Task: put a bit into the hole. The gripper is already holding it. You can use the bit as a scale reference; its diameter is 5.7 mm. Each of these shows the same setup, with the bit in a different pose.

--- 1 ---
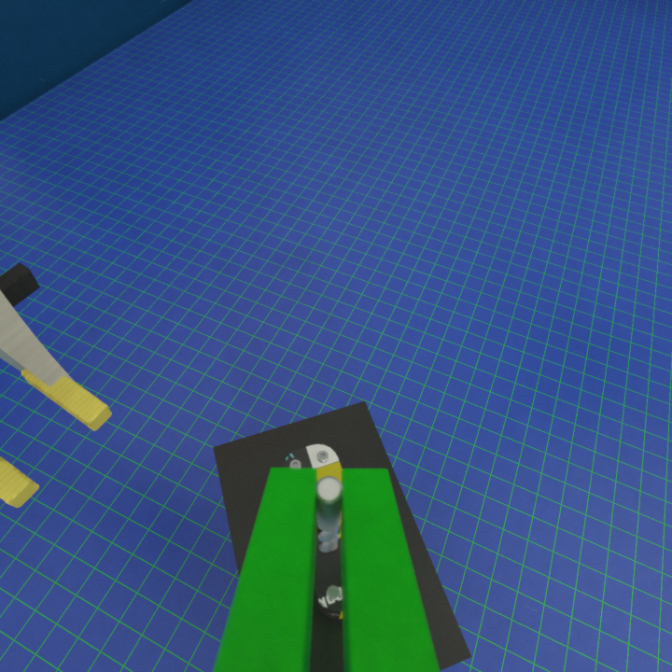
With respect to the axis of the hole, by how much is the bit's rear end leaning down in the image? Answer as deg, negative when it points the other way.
0
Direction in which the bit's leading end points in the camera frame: [-0.02, 0.57, 0.82]

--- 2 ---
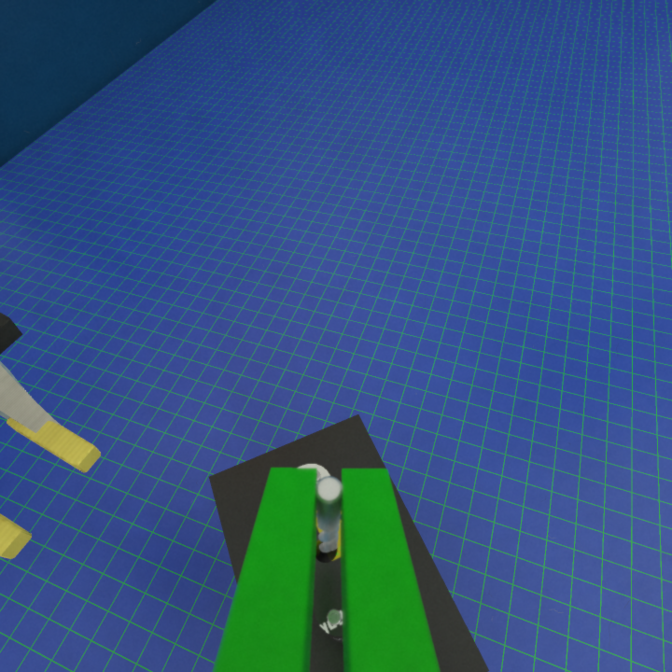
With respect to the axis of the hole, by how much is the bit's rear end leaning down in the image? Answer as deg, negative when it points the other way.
2
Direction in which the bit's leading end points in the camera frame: [-0.02, 0.57, 0.82]
